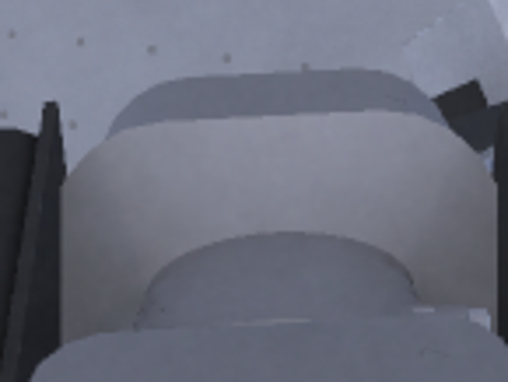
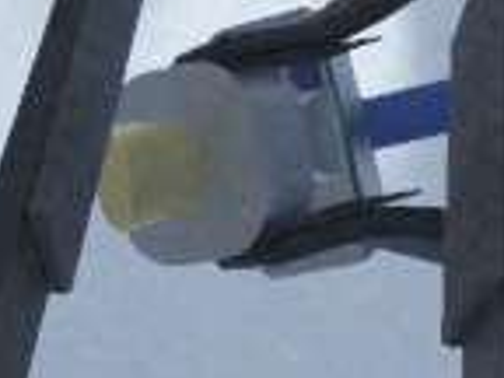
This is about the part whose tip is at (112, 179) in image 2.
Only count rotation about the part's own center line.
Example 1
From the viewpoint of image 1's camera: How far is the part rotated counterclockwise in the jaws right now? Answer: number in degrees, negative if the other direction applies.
+3
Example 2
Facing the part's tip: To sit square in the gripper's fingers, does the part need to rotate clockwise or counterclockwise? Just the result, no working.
counterclockwise
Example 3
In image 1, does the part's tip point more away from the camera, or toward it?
away
